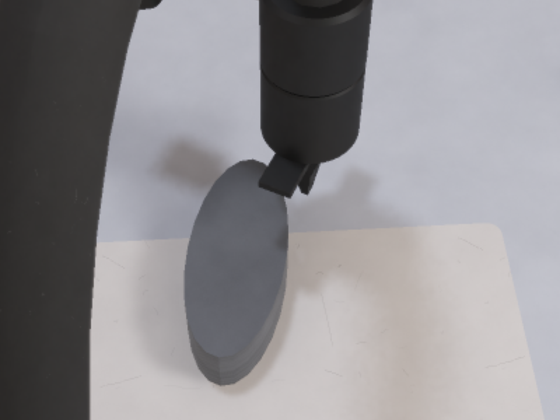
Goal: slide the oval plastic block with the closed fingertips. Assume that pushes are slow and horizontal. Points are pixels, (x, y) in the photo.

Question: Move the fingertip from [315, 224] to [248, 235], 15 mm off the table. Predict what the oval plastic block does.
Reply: It slides, and turns counterclockwise by about 20° (seen from above).

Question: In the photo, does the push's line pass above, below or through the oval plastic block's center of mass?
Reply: Above it

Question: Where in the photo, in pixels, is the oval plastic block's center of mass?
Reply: [237, 268]

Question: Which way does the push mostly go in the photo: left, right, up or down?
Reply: left
